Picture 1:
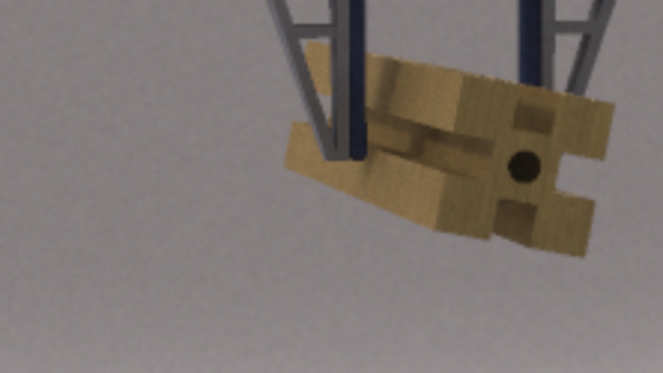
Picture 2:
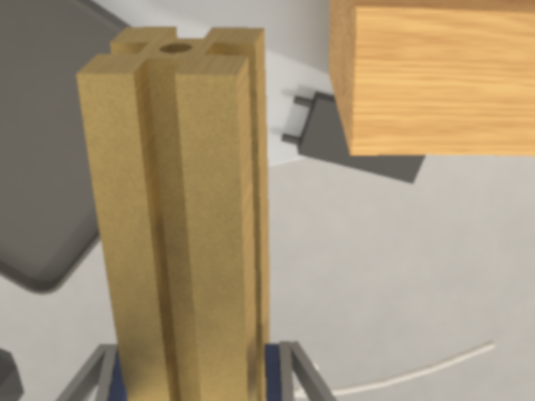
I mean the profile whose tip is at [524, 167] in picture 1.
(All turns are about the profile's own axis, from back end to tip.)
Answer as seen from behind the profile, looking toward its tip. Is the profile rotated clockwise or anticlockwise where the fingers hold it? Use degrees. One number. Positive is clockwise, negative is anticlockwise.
-12
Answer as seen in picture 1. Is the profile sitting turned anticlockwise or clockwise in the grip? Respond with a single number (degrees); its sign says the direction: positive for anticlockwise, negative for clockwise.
-12
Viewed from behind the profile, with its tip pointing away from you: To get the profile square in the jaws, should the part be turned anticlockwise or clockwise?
clockwise
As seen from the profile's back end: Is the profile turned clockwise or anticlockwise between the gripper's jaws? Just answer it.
anticlockwise
